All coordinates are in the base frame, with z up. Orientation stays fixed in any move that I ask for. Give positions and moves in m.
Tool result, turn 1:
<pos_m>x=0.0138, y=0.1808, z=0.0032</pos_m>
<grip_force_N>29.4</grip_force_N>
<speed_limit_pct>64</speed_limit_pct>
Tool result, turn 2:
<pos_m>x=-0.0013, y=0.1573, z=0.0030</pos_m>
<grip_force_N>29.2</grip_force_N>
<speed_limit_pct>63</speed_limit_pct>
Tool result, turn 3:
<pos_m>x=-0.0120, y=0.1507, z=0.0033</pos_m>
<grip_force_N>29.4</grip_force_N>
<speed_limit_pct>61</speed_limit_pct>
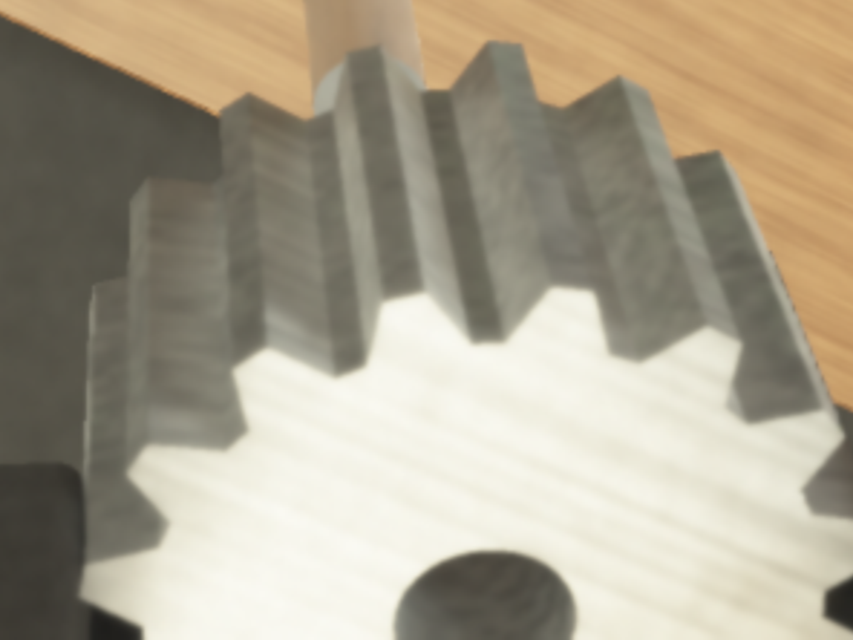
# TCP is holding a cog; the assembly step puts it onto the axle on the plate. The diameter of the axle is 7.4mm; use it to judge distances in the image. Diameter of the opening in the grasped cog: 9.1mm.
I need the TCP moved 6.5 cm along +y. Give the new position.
x=-0.0120, y=0.2157, z=0.0033

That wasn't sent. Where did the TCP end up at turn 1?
x=0.0138, y=0.1808, z=0.0032
